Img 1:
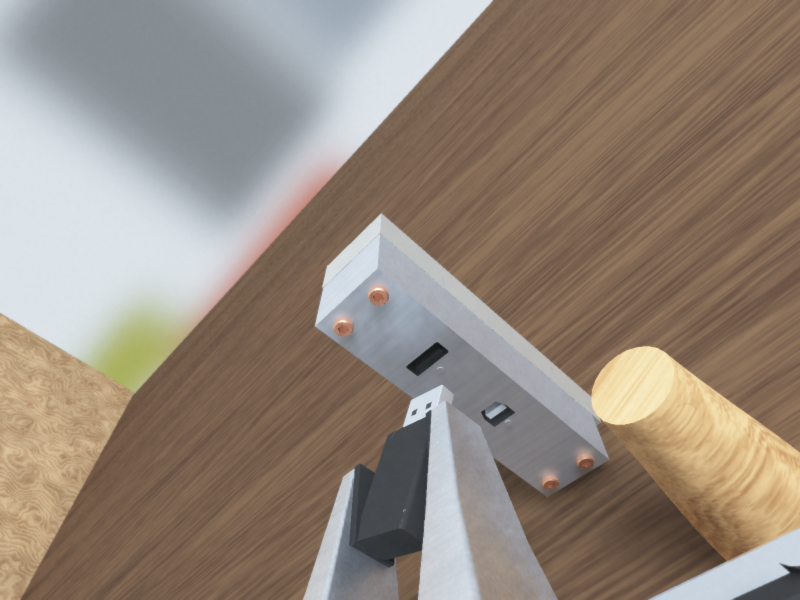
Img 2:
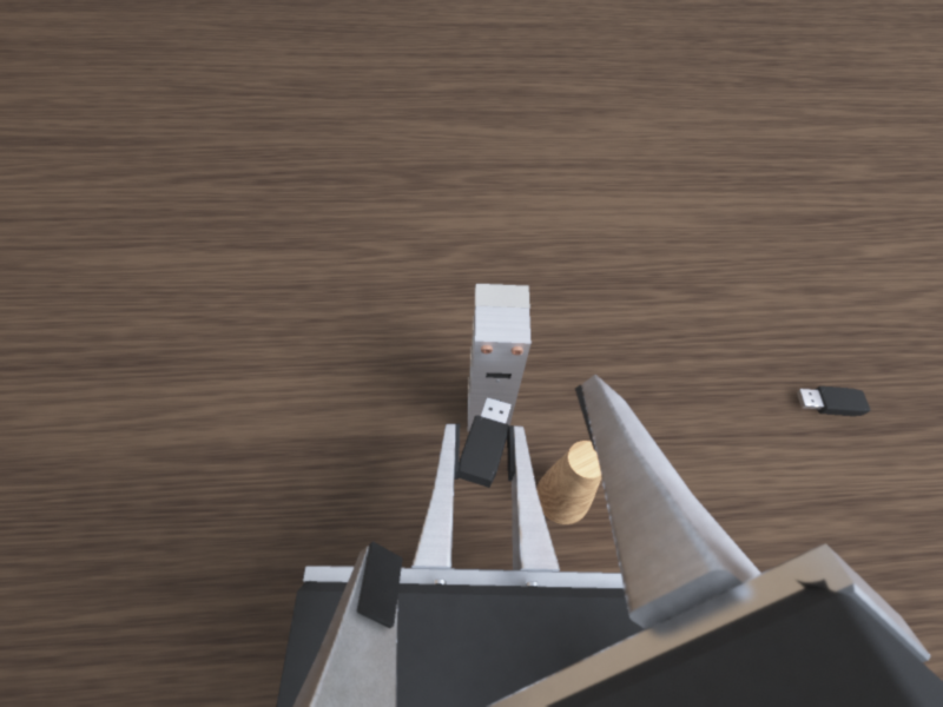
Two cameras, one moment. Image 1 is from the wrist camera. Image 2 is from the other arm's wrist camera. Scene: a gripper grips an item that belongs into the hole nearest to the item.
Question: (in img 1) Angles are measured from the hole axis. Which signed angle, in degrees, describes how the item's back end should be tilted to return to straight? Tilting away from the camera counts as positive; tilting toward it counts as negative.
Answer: -8°
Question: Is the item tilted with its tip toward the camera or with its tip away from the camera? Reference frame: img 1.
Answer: It's tilted 8° with its tip toward the camera.
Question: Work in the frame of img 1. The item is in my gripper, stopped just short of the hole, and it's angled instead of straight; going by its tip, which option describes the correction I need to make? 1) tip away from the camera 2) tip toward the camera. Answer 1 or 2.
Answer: 1
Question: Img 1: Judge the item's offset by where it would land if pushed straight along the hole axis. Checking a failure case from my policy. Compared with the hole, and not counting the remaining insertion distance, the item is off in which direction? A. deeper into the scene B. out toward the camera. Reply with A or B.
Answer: A
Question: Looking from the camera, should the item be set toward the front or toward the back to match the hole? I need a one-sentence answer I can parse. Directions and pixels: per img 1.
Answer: It should be set toward the front.
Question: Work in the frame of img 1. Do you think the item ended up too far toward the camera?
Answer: No
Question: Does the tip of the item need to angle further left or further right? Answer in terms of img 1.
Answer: Further left
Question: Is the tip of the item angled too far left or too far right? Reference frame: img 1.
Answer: Too far right
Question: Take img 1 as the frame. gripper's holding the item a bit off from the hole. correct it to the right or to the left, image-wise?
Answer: to the left
